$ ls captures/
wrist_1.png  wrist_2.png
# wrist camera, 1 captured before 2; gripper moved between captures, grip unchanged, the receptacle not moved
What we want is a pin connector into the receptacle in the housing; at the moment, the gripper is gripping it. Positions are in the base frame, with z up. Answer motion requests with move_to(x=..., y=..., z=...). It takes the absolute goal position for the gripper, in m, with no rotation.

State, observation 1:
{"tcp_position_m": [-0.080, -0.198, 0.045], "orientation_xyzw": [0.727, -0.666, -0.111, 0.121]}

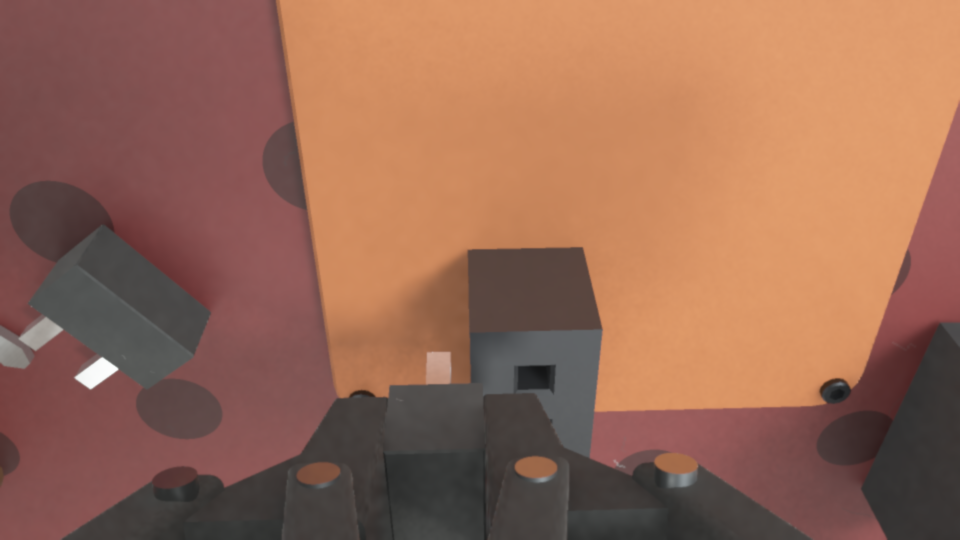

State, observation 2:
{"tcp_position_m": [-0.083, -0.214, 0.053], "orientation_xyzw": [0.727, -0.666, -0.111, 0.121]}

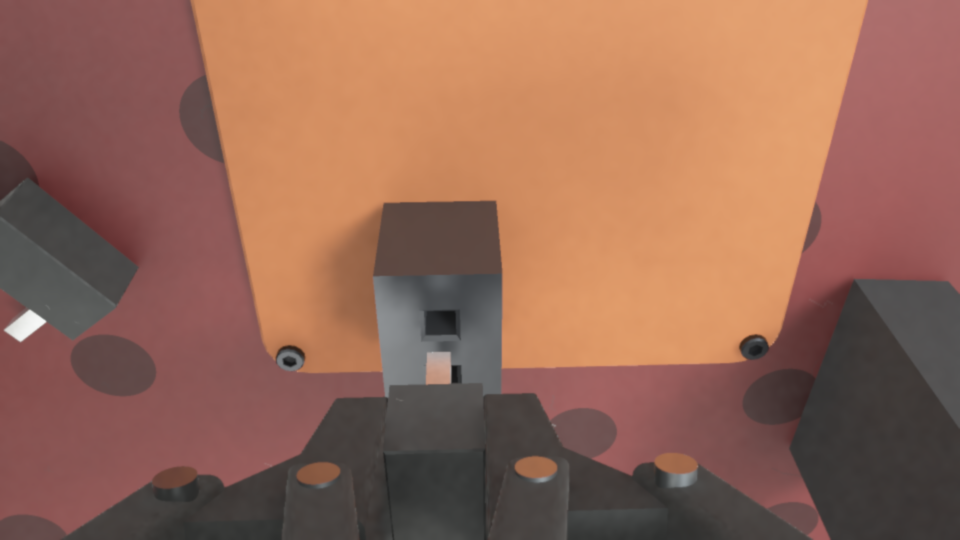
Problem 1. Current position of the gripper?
[-0.083, -0.214, 0.053]

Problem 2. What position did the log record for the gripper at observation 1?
[-0.080, -0.198, 0.045]

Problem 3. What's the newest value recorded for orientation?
[0.727, -0.666, -0.111, 0.121]

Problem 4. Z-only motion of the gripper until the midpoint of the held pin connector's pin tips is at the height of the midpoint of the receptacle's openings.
move_to(x=-0.083, y=-0.214, z=0.044)
